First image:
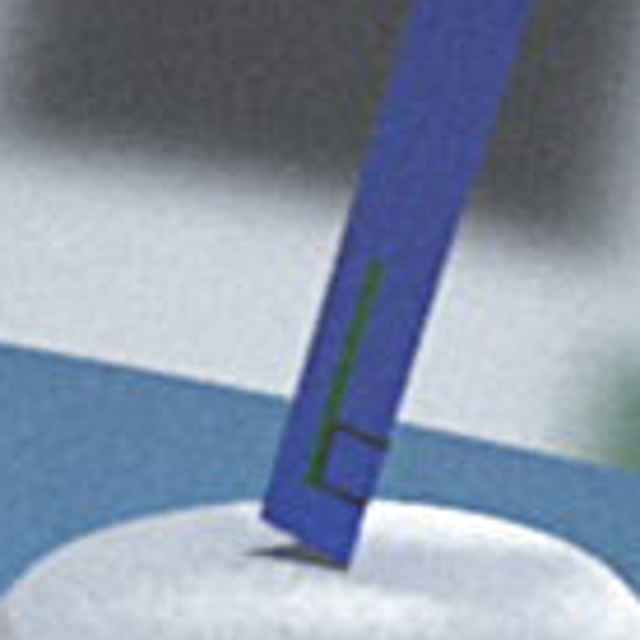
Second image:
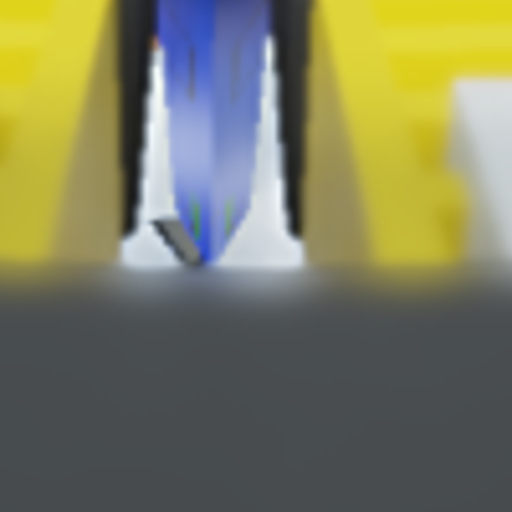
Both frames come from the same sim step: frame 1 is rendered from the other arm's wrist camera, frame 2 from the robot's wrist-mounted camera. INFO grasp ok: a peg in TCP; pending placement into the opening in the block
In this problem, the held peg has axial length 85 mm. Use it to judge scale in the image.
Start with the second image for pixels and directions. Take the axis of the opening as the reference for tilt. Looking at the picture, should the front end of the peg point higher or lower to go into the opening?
higher
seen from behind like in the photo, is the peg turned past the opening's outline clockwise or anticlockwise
clockwise
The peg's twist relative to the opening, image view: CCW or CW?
CW
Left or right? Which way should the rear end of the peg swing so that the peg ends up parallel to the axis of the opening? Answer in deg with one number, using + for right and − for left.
1
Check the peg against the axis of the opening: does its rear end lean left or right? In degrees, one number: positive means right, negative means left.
-1
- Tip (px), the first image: (322, 540)
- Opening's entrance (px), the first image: (311, 551)
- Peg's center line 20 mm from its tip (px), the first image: (410, 257)
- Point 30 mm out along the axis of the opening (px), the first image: (314, 115)
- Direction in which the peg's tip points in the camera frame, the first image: [-0.29, 0.90, 0.33]
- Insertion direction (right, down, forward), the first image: [-0.01, 0.94, 0.33]
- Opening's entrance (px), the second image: (191, 238)
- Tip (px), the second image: (212, 229)
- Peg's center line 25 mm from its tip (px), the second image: (212, 157)
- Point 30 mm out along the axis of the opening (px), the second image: (194, 246)
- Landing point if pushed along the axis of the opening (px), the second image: (211, 229)
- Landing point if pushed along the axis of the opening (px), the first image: (322, 561)
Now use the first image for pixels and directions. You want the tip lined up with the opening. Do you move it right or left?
Left
